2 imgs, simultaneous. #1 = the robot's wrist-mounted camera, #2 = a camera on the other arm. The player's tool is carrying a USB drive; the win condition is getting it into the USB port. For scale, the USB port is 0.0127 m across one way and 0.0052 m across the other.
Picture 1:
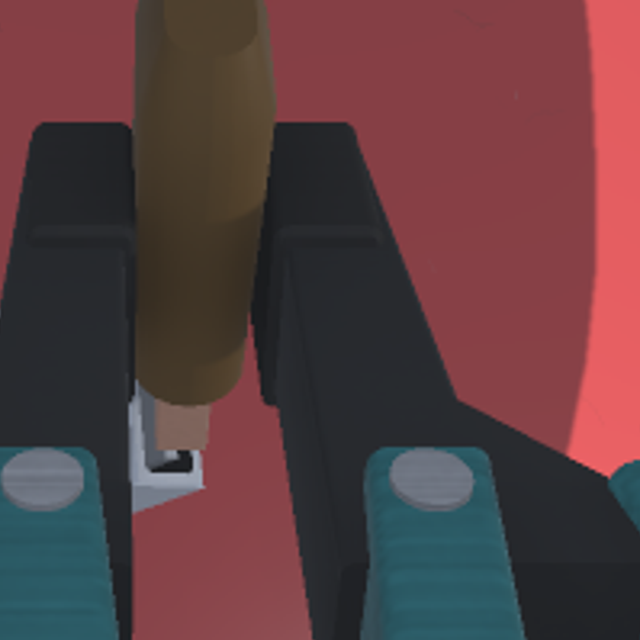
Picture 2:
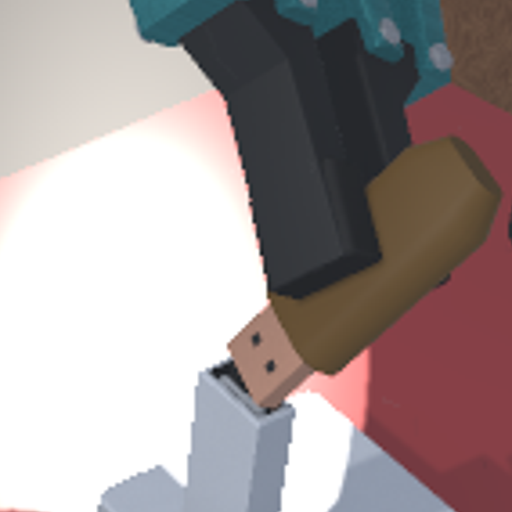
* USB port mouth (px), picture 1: (163, 404)
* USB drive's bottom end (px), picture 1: (178, 394)
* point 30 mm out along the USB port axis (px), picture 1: (374, 311)
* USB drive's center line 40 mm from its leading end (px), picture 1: (201, 91)
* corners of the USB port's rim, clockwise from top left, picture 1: (133, 335), (180, 339), (193, 473), (145, 471)
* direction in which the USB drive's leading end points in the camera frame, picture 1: [0.00, 0.63, 0.77]
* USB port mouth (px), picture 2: (246, 388)
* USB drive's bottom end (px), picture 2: (249, 377)
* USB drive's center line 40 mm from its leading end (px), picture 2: (428, 210)
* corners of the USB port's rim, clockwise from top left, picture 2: (207, 371), (233, 359), (285, 405), (260, 418)
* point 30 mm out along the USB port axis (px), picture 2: (266, 234)
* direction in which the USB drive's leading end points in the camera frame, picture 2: [-0.59, 0.67, 0.46]
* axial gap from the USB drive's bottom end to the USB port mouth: 2.5 mm
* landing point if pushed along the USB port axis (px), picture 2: (247, 389)
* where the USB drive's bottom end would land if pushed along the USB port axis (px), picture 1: (163, 401)
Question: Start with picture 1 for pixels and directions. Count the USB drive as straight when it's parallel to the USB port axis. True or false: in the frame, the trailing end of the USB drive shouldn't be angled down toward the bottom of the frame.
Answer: False
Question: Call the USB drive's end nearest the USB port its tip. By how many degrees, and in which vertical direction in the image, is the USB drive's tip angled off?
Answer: 29° down
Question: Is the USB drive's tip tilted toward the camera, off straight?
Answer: No.
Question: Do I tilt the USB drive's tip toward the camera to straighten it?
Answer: Yes.
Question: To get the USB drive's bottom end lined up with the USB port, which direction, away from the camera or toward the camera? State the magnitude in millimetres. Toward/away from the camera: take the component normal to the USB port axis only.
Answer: toward, 0.1 mm
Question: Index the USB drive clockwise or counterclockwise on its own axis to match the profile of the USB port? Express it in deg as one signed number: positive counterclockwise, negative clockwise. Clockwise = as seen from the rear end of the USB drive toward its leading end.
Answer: +10
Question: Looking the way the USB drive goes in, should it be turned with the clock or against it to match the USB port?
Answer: Against it
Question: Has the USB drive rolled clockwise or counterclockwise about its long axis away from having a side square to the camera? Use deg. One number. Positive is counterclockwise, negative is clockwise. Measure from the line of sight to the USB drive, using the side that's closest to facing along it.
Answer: +6
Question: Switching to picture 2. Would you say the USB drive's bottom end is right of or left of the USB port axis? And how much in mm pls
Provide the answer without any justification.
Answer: right, 0.2 mm
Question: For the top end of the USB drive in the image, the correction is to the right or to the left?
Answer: left
